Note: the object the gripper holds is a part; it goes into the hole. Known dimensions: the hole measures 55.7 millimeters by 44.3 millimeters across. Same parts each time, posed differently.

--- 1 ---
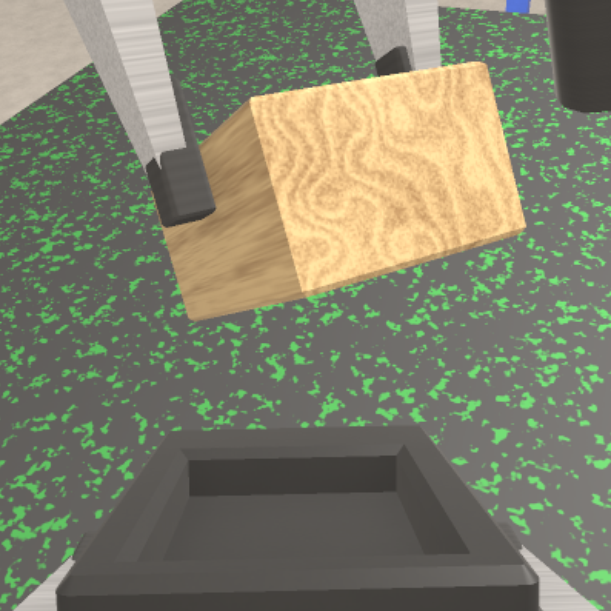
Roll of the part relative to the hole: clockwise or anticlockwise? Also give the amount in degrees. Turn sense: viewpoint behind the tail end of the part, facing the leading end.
Anticlockwise, 25.9°

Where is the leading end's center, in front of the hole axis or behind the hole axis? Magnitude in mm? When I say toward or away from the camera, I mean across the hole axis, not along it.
Behind, 4.2 mm

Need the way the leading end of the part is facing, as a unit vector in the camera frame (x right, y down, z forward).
[0.27, 0.96, 0.10]

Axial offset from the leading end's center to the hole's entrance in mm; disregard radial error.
35.8 mm

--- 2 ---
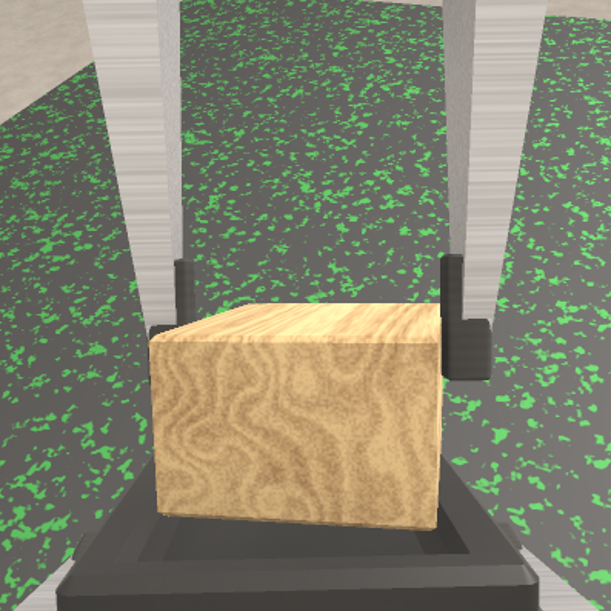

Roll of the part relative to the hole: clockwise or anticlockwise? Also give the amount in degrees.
Clockwise, 12.3°

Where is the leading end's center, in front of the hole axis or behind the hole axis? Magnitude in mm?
In front, 0.1 mm

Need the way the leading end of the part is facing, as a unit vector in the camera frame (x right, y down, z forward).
[0.02, 0.99, 0.15]

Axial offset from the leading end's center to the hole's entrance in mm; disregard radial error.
3.5 mm

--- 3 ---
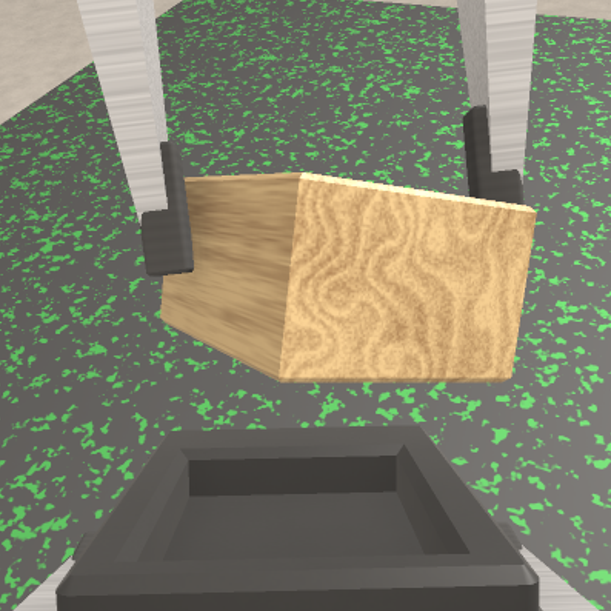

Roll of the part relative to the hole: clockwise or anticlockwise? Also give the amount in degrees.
Anticlockwise, 27.0°

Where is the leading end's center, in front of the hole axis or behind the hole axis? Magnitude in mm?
Behind, 0.6 mm

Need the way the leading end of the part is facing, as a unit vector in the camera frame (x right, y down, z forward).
[-0.10, 0.98, 0.16]

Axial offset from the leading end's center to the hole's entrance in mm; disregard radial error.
24.5 mm

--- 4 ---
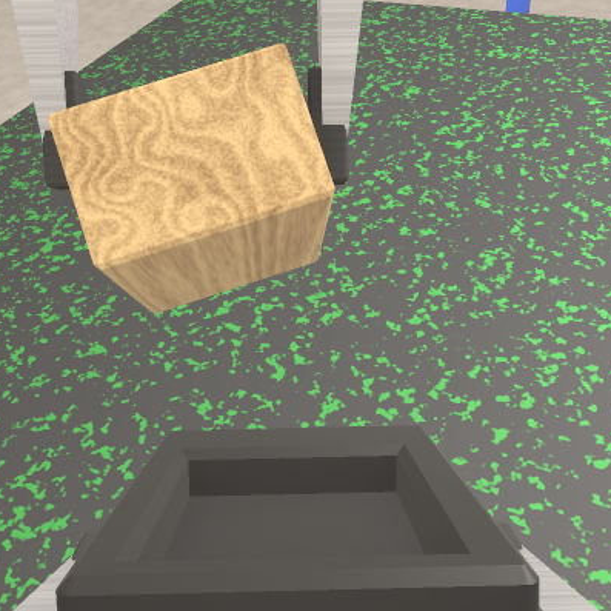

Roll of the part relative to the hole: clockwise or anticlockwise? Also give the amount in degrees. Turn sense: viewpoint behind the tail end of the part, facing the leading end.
Anticlockwise, 3.0°

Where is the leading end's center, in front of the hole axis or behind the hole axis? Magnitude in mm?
Behind, 18.9 mm

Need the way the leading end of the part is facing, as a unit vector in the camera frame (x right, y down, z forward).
[0.32, 0.95, -0.07]

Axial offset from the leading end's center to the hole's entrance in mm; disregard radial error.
39.2 mm

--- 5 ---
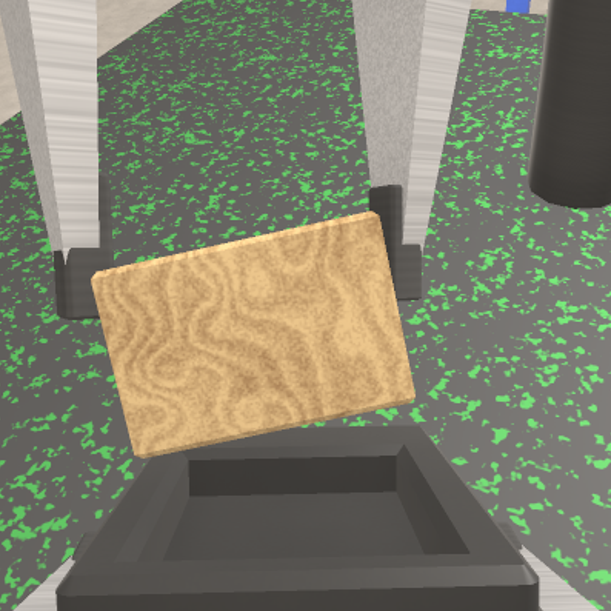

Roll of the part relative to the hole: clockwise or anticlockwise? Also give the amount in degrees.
Clockwise, 2.0°

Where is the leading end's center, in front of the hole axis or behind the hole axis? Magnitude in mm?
Behind, 0.8 mm

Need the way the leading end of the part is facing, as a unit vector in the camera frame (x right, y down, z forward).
[0.21, 0.97, 0.12]

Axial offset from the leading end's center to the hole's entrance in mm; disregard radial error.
16.1 mm

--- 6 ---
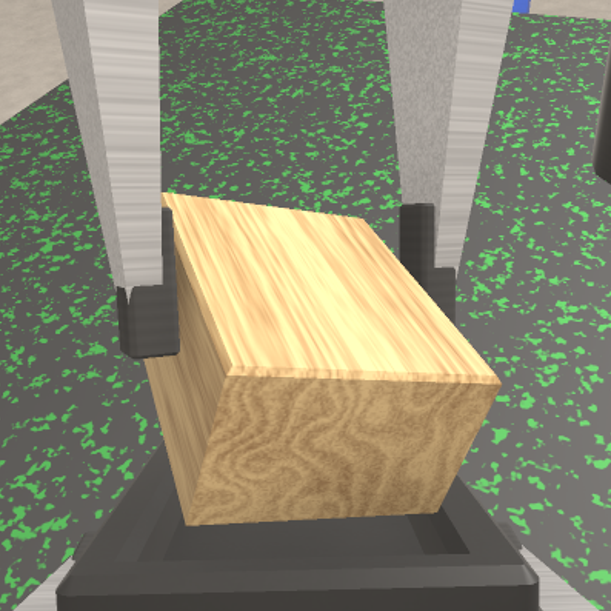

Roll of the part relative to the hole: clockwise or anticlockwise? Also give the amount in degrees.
Anticlockwise, 21.1°

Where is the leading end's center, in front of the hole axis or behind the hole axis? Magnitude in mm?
In front, 0.6 mm

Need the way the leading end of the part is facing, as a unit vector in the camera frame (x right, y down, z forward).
[-0.26, 0.82, 0.51]

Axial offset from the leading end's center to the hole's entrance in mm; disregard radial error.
14.2 mm

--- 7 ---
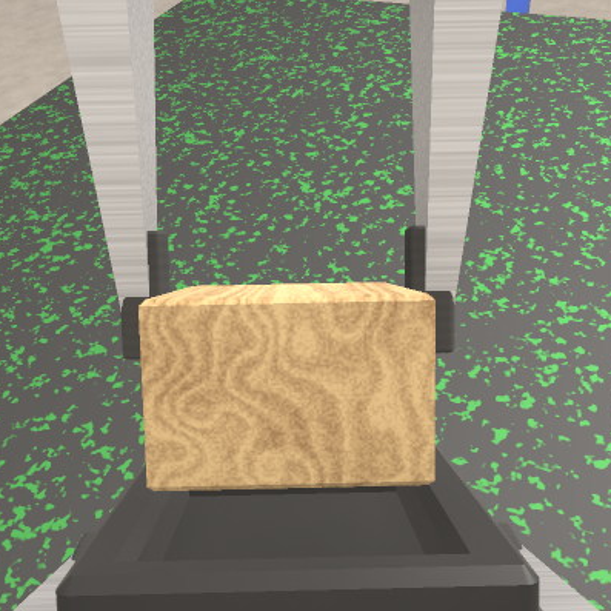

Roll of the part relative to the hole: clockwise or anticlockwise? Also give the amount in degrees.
0.0°

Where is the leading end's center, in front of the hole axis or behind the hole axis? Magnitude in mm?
0.0 mm

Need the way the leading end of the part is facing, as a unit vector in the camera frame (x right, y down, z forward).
[0.02, 0.99, 0.13]

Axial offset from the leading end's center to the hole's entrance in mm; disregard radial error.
8.2 mm

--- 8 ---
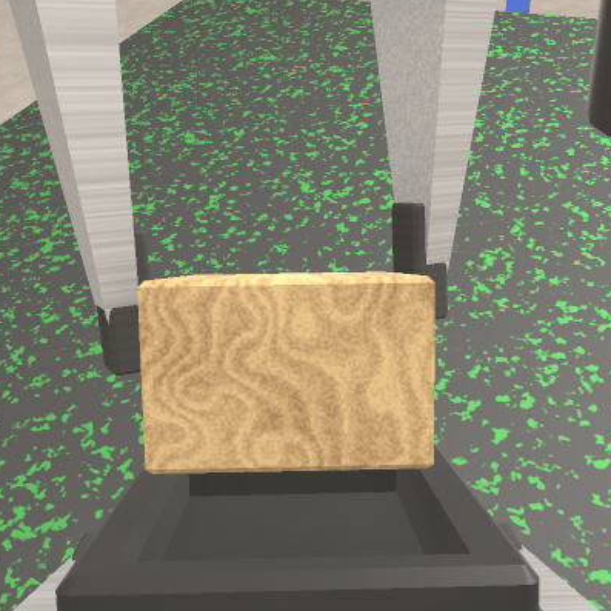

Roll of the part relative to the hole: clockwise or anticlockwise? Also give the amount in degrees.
0.0°

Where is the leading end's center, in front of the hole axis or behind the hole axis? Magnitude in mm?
0.0 mm

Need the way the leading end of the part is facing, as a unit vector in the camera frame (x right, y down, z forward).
[0.02, 0.99, 0.12]

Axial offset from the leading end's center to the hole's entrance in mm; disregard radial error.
10.5 mm
